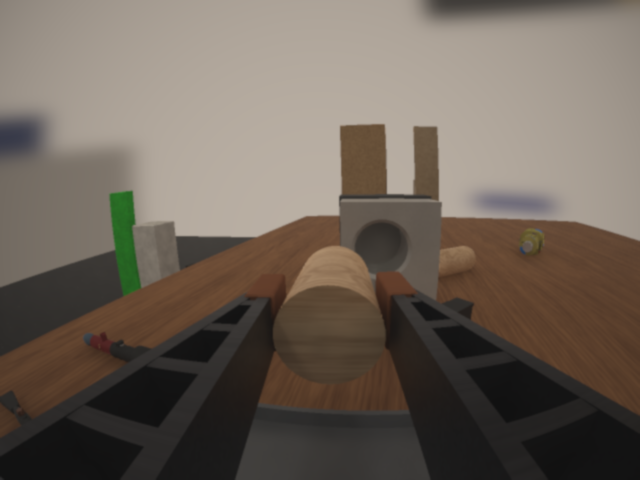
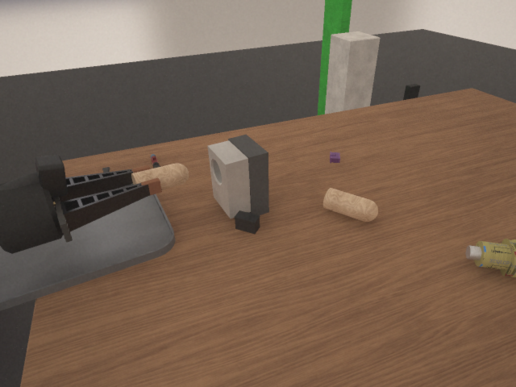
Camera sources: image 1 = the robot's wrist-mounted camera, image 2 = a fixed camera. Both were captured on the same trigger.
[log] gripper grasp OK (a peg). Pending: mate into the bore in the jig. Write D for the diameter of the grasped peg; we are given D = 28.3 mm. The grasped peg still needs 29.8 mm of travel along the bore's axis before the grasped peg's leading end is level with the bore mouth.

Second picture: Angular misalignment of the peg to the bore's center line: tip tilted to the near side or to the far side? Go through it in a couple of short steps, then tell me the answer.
If it were straight, the peg would be seen about 78° from end-on
It's seen about 75° from end-on
Its rear end leans 78 - 75 = 3° to the near side, so its tip points to the far side
Answer: far side
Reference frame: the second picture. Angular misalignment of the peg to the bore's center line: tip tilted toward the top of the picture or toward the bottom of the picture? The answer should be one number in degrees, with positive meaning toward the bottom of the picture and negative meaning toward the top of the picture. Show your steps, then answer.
Tip at (187, 171)
30 mm back along its center line: (165, 177)
If it were straight, that would be at (164, 178)
The difference has a component of 0.5 px toward the top of the picture
At about 0.81 px/mm, that's 0.5 / 0.81 = 0.6 mm
Its rear end leans asin(0.6 / 30) = 1° that way, so its tip points toward the bottom of the picture
Answer: +1
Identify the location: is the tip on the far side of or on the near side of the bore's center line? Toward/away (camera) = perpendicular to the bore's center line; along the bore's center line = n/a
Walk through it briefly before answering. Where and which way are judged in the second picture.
The second picture: tip at (187, 171), bore at (216, 171)
The first picture: tip at (336, 271), bore at (381, 250)
Let g be the gap along the axis, d the offset away from the second picture's camera, and s the offset downward in the second picture
s ≈ -9.6 mm
In the second picture it looks 34.7 mm out along the axis: 0.96 g + 0.28 d = 34.7
In the first picture it looks -23.1 mm across the axis (right is positive): -0.99 d + 0.15 s = -23.1
Solving: g = 29.8 mm, d = 21.9 mm
Answer: far side
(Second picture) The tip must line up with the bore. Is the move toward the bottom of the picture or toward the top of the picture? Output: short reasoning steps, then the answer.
Tip at (187, 171), bore at (216, 171)
Gap along the axis ≈ 29.8 mm
Pushed straight in, it lands at (209, 165)
Its miss has a component of 7.5 px toward the top of the picture
Scale that way ≈ 0.78 px/mm
Offset = 7.5 / 0.78 = 9.6 mm
Answer: down
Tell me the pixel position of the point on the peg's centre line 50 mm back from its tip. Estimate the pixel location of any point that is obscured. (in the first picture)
(331, 313)
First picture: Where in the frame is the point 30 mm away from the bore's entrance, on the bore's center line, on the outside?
(387, 265)
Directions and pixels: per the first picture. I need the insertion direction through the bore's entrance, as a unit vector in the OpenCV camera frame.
[0.11, -0.19, 0.98]
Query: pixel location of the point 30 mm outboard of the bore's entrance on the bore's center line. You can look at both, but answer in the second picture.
(193, 178)
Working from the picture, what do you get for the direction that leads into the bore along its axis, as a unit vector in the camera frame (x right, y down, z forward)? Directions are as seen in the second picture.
[0.89, -0.28, 0.37]
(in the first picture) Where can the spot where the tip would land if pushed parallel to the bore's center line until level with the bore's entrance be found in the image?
(339, 255)
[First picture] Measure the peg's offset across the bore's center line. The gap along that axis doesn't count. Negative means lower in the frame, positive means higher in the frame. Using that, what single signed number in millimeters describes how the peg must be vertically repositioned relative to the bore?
+3.6 mm
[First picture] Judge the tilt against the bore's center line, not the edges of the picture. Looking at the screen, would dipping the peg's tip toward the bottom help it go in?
No
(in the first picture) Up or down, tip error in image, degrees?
Down 2°
